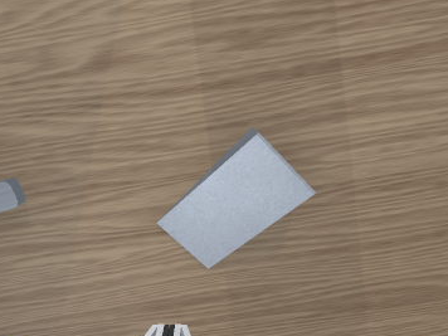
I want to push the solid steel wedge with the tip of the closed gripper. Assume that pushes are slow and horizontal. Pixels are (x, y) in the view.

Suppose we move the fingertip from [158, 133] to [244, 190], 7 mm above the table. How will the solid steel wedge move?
It slides along with almost no turn.

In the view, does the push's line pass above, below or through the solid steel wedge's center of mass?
Through it
